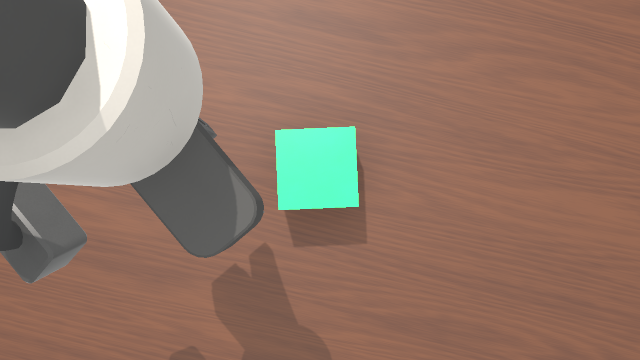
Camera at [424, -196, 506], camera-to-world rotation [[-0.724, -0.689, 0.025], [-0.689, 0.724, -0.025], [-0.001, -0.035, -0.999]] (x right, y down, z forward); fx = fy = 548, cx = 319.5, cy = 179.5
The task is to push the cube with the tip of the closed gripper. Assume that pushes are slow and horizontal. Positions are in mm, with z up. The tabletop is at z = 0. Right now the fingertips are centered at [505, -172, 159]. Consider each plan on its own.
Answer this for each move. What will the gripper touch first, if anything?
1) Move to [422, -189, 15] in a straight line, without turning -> The cube
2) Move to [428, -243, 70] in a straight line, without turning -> Nothing
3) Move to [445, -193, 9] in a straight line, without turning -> The cube
